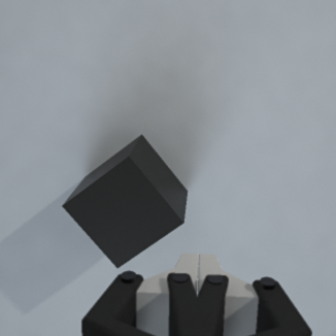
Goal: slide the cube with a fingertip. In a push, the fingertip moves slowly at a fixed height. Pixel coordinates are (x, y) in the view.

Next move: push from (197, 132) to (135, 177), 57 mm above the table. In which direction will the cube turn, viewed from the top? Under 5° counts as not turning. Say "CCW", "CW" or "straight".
CCW

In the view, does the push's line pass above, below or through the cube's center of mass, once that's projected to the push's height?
Above it

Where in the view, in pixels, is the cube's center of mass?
(130, 197)

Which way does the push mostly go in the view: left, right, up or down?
left
